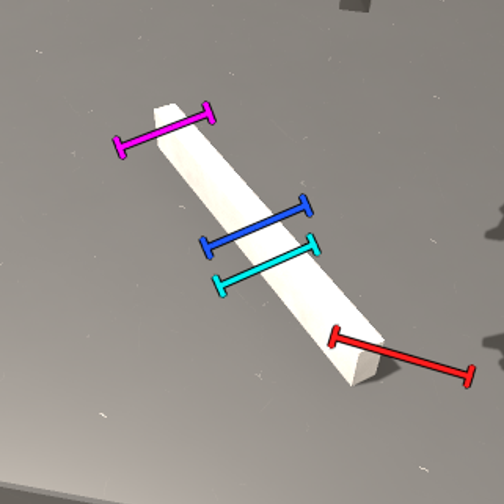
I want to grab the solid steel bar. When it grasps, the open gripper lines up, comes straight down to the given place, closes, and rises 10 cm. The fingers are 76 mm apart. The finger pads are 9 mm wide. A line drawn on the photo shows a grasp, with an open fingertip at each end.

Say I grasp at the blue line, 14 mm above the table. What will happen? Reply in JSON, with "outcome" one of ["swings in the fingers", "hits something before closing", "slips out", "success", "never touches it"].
{"outcome": "success"}
